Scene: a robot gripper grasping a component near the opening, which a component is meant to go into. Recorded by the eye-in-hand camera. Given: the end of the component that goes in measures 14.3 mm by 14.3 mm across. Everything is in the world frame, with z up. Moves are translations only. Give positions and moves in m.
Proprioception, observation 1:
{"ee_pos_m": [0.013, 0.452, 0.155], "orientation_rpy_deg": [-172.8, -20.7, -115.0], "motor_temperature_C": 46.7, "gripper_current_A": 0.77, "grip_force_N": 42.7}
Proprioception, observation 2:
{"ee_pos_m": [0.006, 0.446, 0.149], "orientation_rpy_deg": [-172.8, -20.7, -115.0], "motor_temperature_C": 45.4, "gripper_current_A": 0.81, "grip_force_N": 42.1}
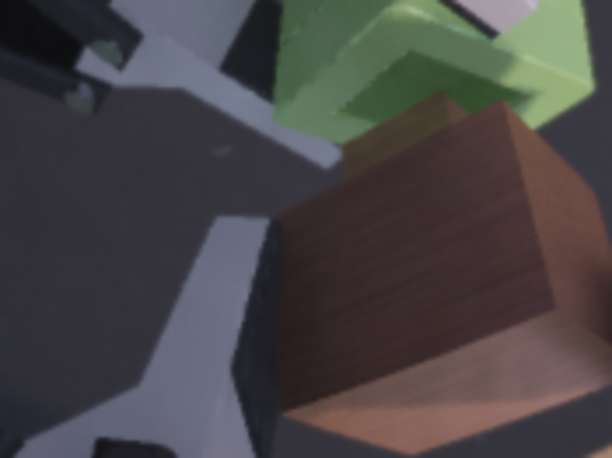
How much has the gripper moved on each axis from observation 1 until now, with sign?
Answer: [-0.007, -0.006, -0.006]
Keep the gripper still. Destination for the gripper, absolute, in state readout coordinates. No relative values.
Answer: [0.006, 0.446, 0.149]
